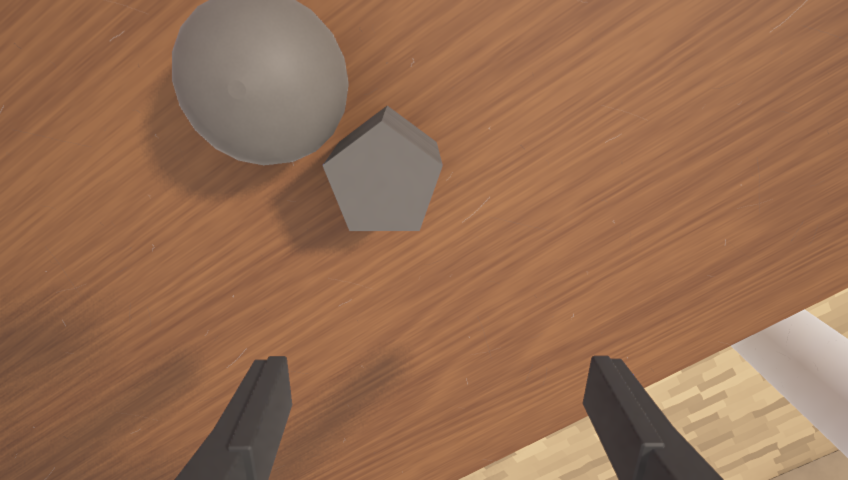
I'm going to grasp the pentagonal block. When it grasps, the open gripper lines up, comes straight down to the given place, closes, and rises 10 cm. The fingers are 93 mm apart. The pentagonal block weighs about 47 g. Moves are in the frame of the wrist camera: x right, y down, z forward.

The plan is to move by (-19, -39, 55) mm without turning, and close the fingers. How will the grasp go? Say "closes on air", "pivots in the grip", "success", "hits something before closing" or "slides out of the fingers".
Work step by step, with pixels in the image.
Open fingertips: (282, 251) and (498, 252)
Their height above the table: 25 mm
Way in: clear.
Between the pads: nothing. They close 8 mm to the side of it.
Answer: closes on air

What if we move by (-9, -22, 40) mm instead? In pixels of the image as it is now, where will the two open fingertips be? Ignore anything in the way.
(297, 294) and (530, 295)

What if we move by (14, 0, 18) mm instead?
(345, 365) and (609, 365)

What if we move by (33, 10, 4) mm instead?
(398, 409) and (684, 407)

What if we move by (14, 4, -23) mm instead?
(316, 422) and (665, 420)
